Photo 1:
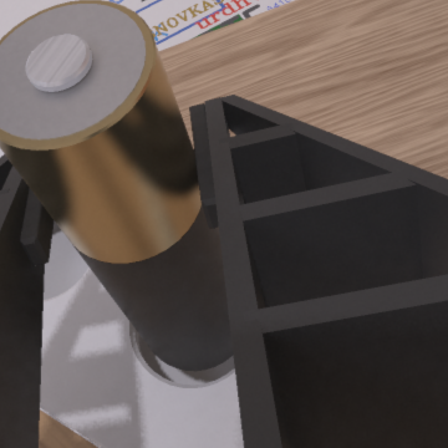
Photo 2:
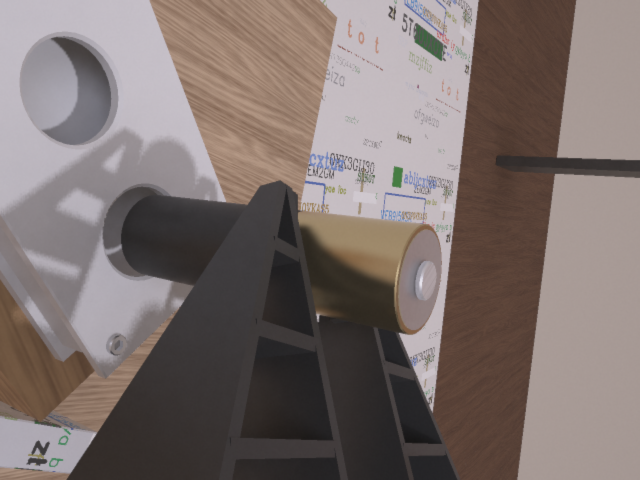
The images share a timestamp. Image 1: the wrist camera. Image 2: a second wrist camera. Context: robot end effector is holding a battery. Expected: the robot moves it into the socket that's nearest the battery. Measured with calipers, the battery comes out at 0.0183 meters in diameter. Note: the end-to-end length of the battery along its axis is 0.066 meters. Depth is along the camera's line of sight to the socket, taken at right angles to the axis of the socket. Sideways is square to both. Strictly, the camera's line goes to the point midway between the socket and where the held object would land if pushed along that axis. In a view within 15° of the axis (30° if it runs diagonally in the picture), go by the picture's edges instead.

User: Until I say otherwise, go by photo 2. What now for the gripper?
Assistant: Move the battery 0.9 mm closer to the camera. Then slide it straight in.
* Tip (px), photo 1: [195, 317]
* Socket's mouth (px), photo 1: [192, 322]
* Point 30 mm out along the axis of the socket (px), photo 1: [148, 243]
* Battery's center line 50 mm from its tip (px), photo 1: [107, 153]
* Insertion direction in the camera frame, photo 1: [0.29, 0.55, 0.78]
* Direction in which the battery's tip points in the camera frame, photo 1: [0.29, 0.55, 0.78]
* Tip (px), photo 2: [154, 235]
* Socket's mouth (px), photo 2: [144, 232]
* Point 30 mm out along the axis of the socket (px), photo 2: [245, 249]
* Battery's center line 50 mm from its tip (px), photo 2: [343, 266]
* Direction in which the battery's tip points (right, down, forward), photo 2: [-0.83, -0.12, 0.54]
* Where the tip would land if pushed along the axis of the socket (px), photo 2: [147, 234]
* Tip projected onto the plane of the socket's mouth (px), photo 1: [197, 321]
